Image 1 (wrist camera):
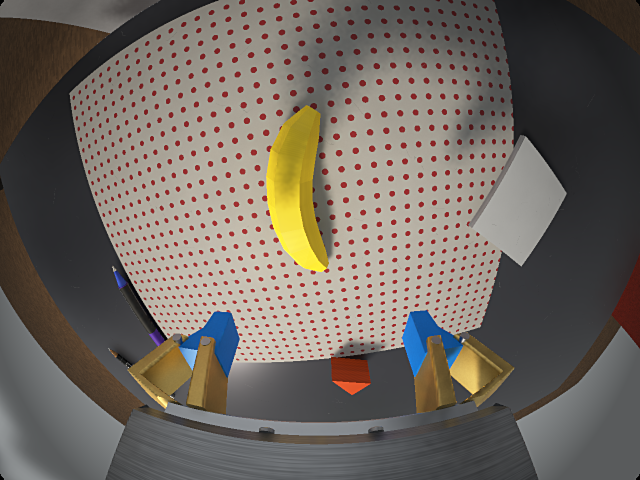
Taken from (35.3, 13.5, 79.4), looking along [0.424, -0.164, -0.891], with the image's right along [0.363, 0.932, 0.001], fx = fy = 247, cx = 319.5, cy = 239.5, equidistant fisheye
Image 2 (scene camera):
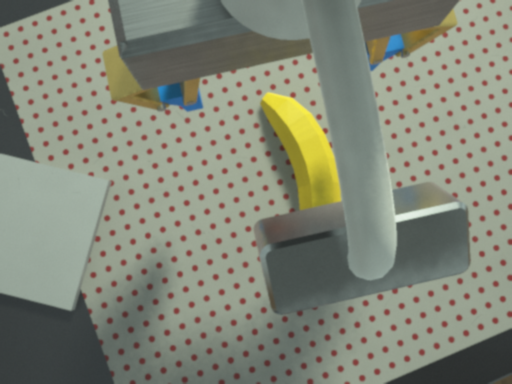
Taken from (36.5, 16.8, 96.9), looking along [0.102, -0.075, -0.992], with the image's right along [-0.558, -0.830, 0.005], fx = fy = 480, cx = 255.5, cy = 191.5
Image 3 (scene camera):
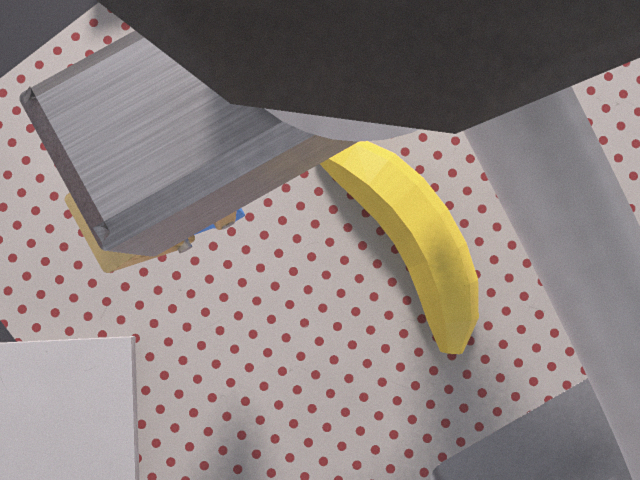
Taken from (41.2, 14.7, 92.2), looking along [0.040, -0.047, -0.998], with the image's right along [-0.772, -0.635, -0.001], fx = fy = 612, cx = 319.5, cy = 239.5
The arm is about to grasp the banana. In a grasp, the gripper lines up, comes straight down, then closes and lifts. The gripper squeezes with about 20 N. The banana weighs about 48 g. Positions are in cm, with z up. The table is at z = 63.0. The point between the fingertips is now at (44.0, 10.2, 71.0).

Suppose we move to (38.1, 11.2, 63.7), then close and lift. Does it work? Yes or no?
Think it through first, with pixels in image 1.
Open fingertips: (237, 179) and (370, 177)
Their height above the table: 0.7 cm
Way in: clear.
The fingers overlap it by 1.9 cm from their tips.
Width at the pads: 3.1 cm
Once gripped, the pads press on it head-on.
Weight: about 48 g
Center of mass: (296, 200), 1.5 cm horizontally from the middle of where it's gripped
The pads can hold that.
Answer: Yes

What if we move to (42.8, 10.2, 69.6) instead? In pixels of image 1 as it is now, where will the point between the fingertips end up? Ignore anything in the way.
(311, 294)

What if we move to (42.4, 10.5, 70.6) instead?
(315, 300)
